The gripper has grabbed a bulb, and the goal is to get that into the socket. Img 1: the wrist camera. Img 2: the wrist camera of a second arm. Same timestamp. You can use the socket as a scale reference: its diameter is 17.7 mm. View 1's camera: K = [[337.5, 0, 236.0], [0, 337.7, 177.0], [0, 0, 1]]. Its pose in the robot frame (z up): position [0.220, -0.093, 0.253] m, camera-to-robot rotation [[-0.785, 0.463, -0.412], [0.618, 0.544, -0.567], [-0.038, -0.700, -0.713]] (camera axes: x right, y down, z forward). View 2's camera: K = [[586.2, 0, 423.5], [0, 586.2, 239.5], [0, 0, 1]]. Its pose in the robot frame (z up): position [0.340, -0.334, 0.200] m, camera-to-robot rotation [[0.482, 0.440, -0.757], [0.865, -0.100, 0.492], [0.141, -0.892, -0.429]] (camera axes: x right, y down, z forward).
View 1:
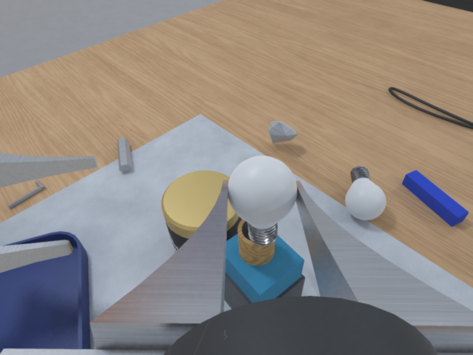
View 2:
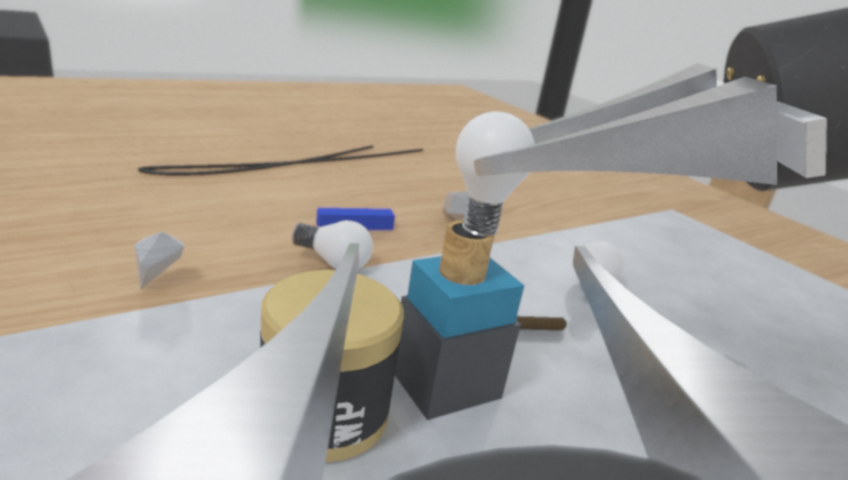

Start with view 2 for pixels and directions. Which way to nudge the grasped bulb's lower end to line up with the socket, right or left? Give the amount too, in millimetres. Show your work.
Leading end at (479, 228), socket at (470, 230)
Gap along the axis ≈ 0.4 mm
Pushed straight in, it lands at (479, 229)
Its miss has a component of 8.8 px right
Scale that way ≈ 2.17 px/mm
Offset = 8.8 / 2.17 = 4.1 mm
So: left, 4.1 mm
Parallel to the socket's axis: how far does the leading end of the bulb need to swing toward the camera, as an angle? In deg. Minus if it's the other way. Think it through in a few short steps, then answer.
Leading end at (479, 228)
50 mm back along its center line: (500, 124)
If it were straight, that would be at (501, 123)
The difference has a component of 0.8 px toward the camera
At about 0.55 px/mm, that's 0.8 / 0.55 = 1.5 mm
Its top leans asin(1.5 / 50) = 2° that way, so its leading end points away from the camera
So: 2
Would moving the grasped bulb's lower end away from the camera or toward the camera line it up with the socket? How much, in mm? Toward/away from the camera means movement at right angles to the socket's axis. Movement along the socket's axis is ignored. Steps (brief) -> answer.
View 2: leading end at (479, 228), socket at (470, 230)
View 1: leading end at (262, 234), socket at (256, 229)
Let g be the gap along the axis, d the offset away from view 2's camera, and s the offset to the right in view 2
s ≈ 4.1 mm
In view 2 it looks 1.7 mm out along the axis: 0.92 g + 0.4 d = 1.7
In view 1 it looks 3.6 mm across the axis (right is positive): 1.0 d + 0.05 s = 3.6
Solving: g = 0.4 mm, d = 3.4 mm
So: toward, 3.4 mm
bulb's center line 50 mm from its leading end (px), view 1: (261, 172)
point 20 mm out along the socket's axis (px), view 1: (256, 207)
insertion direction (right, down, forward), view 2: [-0.14, 0.89, 0.43]
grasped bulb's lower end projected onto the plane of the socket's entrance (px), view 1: (262, 234)
